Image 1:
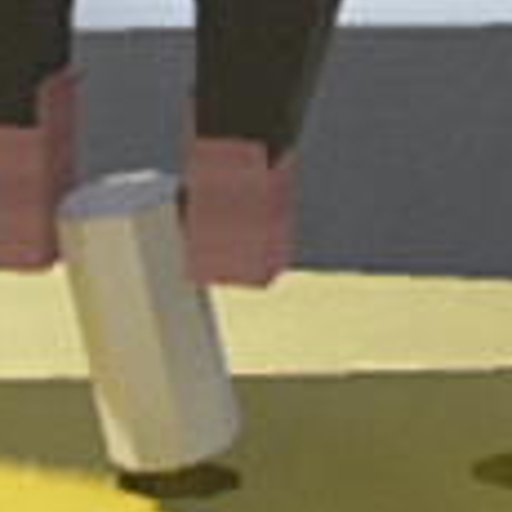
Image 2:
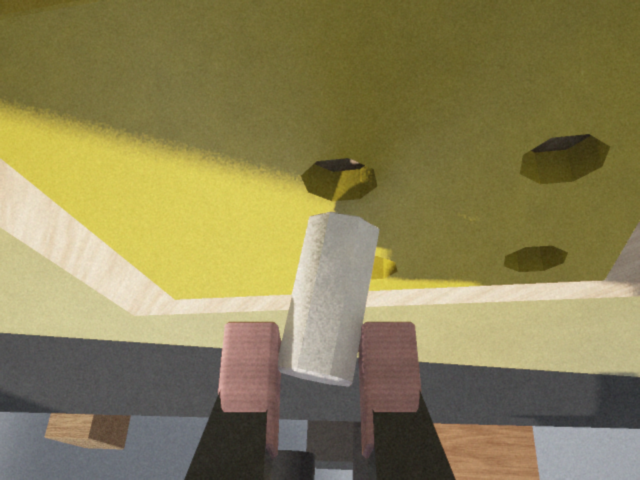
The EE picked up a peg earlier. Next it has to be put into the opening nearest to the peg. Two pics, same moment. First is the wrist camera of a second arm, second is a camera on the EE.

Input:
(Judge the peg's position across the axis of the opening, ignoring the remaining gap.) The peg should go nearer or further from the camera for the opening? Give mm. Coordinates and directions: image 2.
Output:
Nearer, 6.7 mm.
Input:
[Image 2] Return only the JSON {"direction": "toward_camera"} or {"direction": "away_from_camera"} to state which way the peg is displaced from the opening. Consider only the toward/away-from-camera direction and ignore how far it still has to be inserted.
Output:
{"direction": "away_from_camera"}
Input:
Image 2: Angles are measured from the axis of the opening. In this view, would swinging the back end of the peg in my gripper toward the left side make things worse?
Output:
Yes
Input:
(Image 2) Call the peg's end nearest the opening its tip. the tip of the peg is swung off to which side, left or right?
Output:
right
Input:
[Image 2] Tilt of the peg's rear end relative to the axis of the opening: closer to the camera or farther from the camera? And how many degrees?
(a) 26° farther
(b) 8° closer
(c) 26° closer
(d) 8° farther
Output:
d
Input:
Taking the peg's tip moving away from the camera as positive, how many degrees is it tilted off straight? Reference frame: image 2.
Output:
-8°
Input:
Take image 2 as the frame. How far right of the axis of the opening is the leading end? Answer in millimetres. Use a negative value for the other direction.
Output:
1.2
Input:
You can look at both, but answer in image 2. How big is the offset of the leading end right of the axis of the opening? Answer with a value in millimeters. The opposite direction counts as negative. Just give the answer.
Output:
1.2
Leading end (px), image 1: [176, 445]
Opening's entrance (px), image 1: [179, 480]
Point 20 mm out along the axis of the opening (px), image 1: [174, 310]
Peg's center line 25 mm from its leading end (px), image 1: [127, 236]
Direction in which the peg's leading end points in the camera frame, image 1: [0.20, 0.92, 0.33]
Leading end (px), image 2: [344, 226]
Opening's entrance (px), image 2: [339, 181]
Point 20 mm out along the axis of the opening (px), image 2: [336, 275]
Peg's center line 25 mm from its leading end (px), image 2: [319, 351]
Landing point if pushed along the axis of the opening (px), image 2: [344, 199]
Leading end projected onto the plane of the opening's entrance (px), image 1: [178, 498]
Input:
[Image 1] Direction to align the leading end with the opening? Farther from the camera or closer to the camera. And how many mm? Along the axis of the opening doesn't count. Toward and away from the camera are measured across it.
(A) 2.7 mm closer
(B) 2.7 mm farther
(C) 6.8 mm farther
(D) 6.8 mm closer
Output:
C
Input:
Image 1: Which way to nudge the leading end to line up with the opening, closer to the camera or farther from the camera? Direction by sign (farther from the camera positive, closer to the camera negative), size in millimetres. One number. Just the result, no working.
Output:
6.8
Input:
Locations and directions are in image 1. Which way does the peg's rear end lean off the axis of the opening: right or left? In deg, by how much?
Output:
Left, 10°
